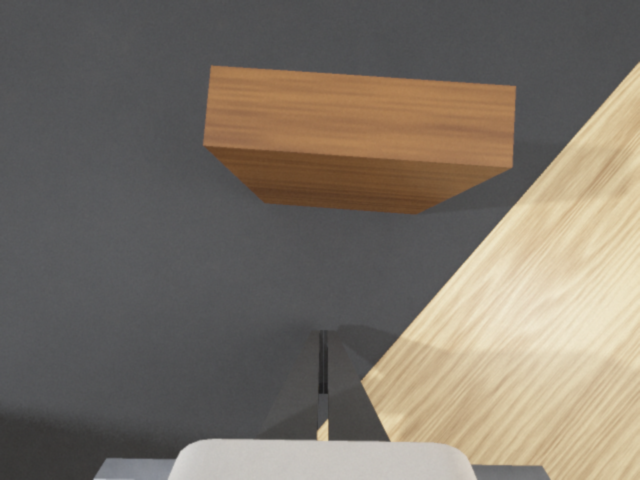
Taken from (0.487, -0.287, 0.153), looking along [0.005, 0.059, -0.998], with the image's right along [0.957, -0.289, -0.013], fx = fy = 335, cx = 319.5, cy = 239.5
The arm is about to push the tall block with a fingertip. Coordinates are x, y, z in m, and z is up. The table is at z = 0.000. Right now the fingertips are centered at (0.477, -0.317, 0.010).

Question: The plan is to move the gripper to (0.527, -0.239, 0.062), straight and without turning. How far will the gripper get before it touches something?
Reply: About 0.063 m
